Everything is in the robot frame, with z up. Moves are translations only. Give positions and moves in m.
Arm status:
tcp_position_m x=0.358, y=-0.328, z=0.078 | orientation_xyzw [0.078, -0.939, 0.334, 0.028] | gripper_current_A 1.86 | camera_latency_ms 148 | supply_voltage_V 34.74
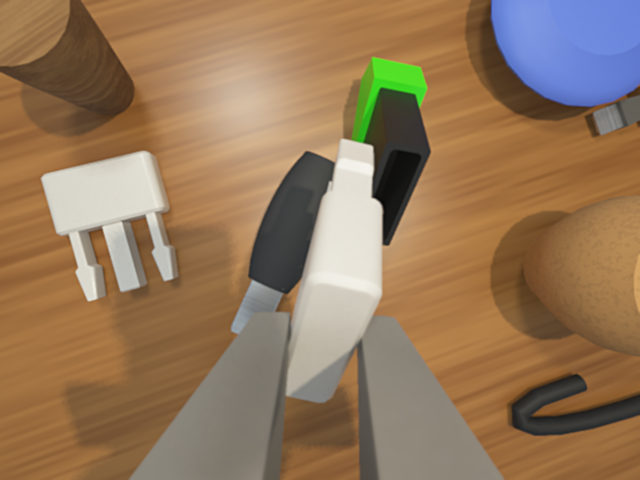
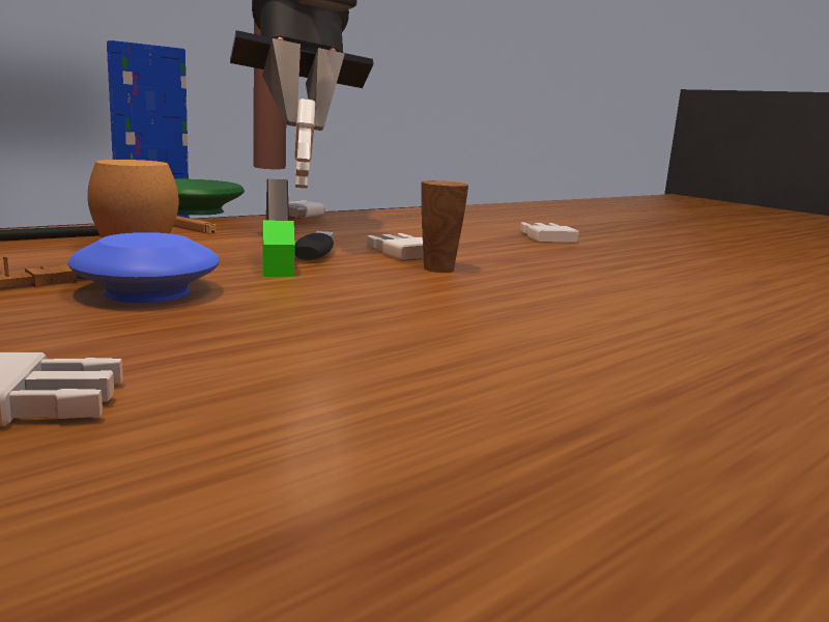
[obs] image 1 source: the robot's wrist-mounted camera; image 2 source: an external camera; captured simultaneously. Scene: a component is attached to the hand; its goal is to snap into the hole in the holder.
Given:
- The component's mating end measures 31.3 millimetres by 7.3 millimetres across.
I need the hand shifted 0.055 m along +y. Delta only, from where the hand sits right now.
x=0.000, y=0.055, z=0.000
